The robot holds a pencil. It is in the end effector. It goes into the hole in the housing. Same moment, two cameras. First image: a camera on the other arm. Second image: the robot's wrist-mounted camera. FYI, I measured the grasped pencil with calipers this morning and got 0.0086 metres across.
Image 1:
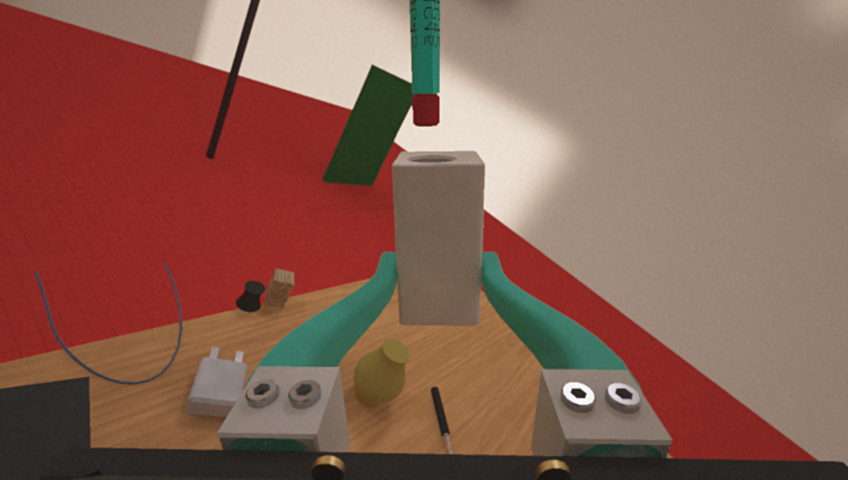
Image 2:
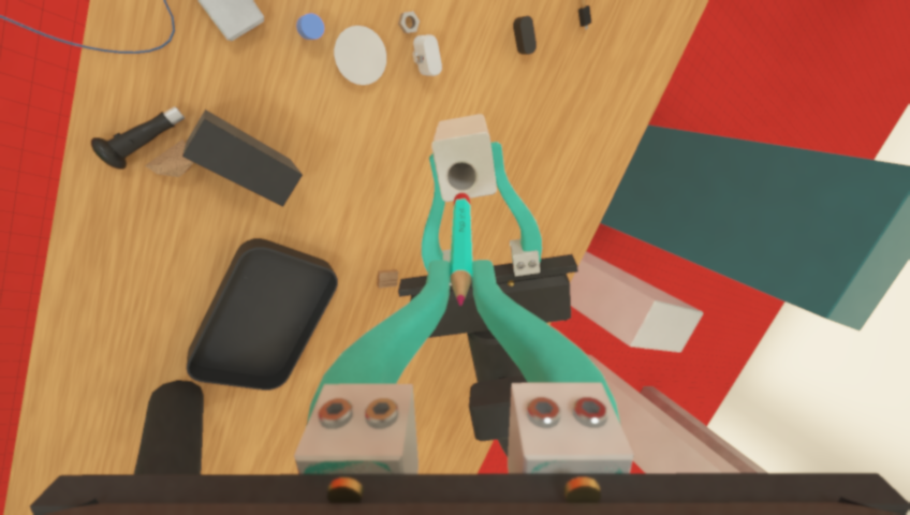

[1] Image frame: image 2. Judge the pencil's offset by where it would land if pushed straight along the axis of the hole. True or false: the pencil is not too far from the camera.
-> False
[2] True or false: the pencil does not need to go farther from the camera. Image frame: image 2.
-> True
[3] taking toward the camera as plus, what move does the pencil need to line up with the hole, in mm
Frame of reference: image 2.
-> +9 mm
